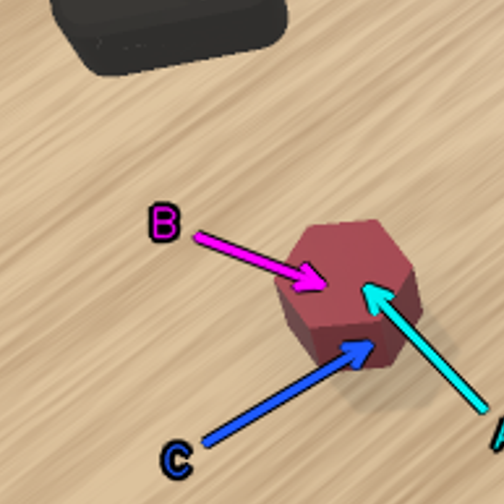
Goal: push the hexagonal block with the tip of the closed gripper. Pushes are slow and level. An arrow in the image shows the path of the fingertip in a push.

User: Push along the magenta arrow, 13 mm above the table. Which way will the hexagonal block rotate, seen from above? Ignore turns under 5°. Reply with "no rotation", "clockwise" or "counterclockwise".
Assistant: no rotation
